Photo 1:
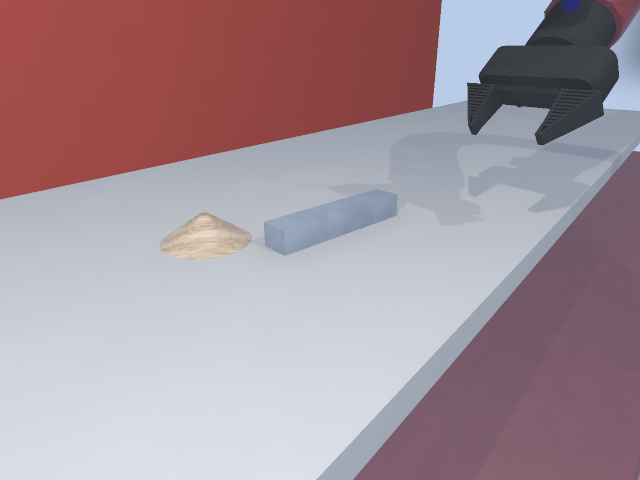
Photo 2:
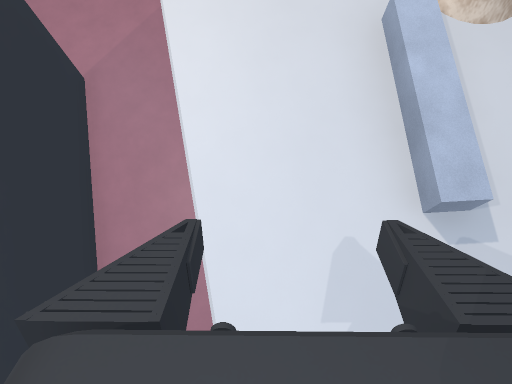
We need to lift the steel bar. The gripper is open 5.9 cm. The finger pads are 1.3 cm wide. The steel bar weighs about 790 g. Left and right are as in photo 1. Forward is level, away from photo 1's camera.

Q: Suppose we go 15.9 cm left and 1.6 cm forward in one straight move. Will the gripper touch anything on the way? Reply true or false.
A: false
